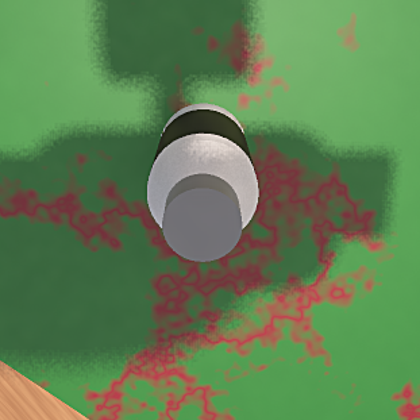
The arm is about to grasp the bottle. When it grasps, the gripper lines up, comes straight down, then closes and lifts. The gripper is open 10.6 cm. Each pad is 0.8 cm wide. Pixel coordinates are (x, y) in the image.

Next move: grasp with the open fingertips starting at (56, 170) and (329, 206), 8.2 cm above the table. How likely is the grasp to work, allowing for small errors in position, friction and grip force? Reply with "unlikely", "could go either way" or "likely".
could go either way
